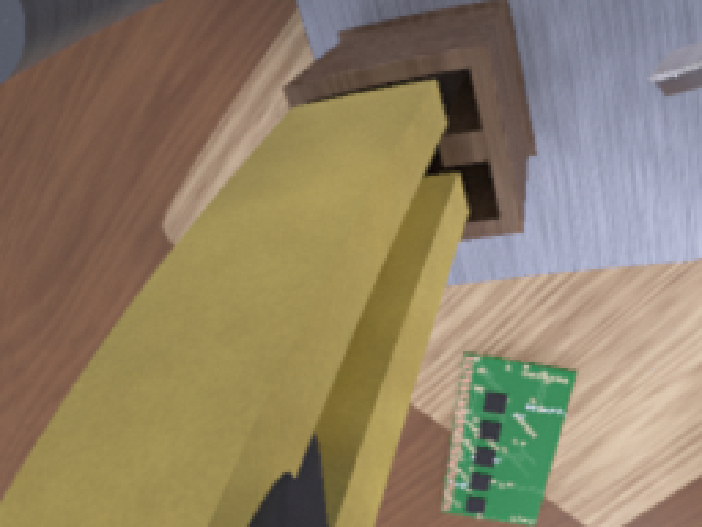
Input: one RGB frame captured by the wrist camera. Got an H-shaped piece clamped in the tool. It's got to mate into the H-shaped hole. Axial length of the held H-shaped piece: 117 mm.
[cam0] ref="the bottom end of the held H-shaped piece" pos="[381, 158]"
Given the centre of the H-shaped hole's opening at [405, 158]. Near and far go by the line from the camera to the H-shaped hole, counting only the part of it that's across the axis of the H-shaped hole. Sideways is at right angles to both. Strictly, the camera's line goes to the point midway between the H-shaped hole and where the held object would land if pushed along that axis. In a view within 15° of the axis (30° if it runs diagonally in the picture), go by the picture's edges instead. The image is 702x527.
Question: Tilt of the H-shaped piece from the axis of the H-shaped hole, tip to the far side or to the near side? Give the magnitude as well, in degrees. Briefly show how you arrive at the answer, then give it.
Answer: If it were straight, the H-shaped piece would be seen about 23° from end-on
It's seen about 29° from end-on
Its rear end leans 29 - 23 = 6° to the far side, so its tip points to the near side
So: Near side, 6°
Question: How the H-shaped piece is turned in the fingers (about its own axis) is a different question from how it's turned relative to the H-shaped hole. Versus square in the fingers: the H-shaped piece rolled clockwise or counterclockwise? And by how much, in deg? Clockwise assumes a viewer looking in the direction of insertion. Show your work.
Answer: Across its tip, its midline runs from [314, 170] to [453, 148]
Square in the fingers, that would run from [314, 170] to [453, 148]
So it's rolled about 0°
So: 0°
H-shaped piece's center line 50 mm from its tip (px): [302, 302]
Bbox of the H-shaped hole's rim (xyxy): [312, 70, 496, 239]
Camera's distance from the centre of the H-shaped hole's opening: 16.1 cm
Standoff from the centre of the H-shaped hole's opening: 5.3 mm
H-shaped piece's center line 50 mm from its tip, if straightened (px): [318, 274]
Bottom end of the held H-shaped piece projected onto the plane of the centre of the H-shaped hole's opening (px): [386, 150]
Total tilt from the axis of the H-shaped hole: 7°
